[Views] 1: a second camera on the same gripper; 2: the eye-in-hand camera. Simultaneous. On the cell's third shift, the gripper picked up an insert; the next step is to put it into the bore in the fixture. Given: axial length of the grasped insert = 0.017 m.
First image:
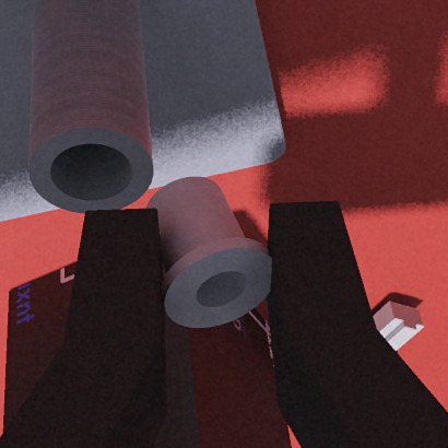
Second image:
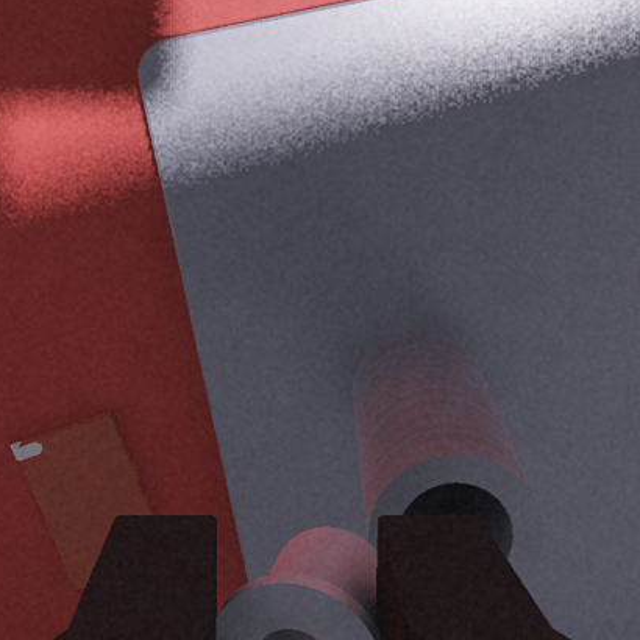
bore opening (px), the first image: (91, 173)
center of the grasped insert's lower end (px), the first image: (184, 206)
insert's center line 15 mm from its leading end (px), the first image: (217, 279)
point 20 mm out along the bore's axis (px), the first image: (94, 273)
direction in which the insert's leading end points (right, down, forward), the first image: [-0.37, -0.73, 0.58]
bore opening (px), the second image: (455, 536)
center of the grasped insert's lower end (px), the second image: (332, 582)
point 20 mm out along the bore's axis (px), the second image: (478, 625)
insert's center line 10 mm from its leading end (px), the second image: (310, 629)
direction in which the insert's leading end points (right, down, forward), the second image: [0.28, -0.24, 0.93]
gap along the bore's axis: 9.6 mm
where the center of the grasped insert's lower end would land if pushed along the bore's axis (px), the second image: (330, 542)
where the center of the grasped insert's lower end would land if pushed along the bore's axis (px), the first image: (179, 161)

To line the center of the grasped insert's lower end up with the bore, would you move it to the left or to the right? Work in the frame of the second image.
right

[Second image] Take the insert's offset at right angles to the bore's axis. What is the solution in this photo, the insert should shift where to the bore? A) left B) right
B

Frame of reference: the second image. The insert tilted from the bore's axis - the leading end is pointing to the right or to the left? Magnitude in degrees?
right, 14°

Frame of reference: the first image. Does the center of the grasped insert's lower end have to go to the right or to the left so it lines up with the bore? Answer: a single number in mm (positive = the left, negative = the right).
13.7

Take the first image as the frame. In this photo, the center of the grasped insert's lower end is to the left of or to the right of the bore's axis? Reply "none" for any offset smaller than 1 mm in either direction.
right
